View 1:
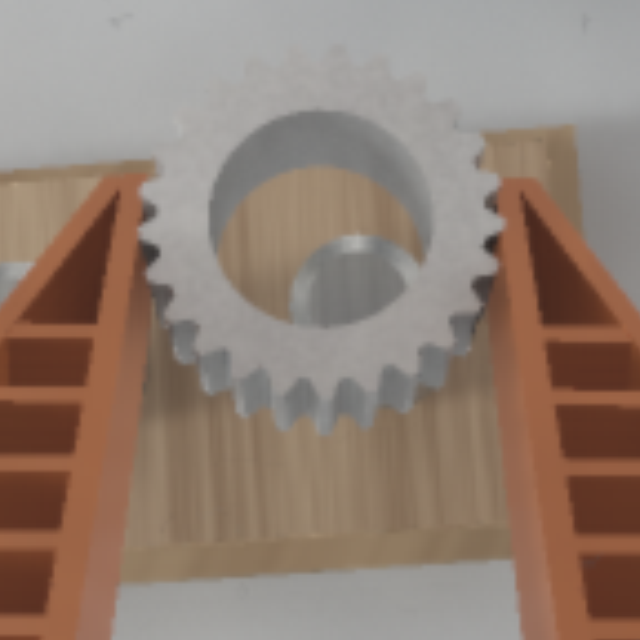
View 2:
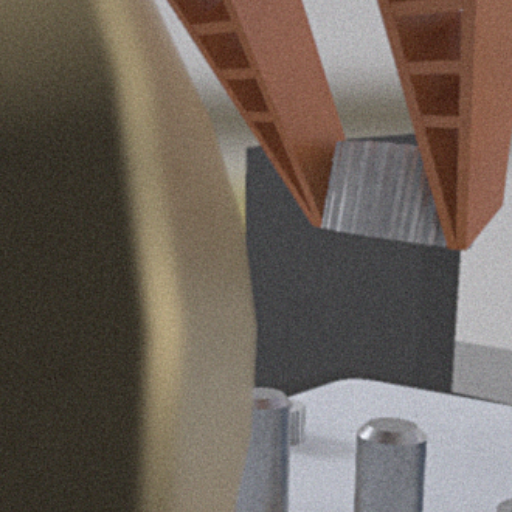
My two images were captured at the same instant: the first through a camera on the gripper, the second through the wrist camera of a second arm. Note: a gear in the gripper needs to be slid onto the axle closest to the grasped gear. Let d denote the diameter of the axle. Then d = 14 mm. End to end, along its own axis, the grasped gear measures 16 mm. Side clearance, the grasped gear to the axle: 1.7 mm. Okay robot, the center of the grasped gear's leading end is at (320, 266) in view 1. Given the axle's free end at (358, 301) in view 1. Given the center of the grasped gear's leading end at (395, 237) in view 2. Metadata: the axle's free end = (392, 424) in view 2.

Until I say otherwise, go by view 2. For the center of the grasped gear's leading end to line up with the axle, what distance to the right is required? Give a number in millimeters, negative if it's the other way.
1.2
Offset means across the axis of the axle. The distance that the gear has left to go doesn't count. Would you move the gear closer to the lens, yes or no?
No
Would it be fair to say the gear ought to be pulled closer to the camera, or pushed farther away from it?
pushed
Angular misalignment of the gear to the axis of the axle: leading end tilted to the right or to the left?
Left
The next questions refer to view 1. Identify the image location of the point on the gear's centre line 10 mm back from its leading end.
(320, 237)
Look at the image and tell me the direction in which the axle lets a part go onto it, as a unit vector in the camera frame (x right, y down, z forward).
[0.10, 0.17, 0.98]
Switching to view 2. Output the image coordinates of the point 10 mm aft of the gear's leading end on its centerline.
(404, 184)
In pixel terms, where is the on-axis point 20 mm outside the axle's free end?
(396, 327)
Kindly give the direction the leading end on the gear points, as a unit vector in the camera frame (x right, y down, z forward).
[-0.13, 0.97, 0.20]
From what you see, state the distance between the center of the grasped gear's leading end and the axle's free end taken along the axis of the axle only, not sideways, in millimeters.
37.7 mm
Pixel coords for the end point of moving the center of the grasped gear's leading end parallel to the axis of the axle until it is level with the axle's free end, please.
(385, 426)
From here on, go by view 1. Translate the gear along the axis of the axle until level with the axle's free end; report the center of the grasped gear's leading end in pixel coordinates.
(358, 322)
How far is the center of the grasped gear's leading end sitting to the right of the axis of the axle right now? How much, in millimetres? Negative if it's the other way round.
0.0
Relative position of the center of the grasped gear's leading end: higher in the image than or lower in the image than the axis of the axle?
Lower
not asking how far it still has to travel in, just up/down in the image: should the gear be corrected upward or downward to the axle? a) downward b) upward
b
